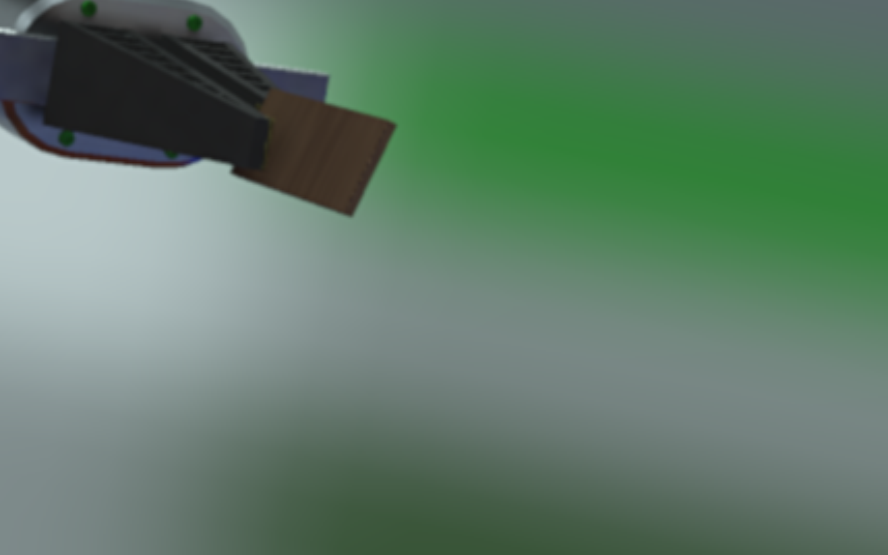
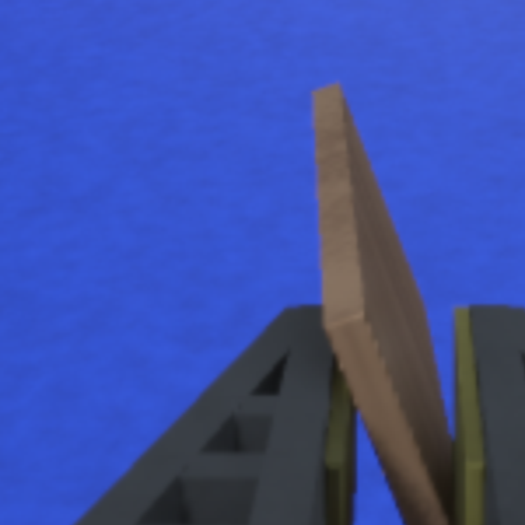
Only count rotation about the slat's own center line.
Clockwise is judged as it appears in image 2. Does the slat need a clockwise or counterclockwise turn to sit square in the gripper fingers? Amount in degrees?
Clockwise, 20 degrees

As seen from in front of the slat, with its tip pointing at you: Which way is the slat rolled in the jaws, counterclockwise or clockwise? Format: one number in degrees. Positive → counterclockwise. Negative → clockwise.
-20

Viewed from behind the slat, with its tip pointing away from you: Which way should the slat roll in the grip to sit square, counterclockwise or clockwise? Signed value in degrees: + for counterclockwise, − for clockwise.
-20

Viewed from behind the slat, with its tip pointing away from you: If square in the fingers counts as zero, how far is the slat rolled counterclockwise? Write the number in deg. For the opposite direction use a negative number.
20
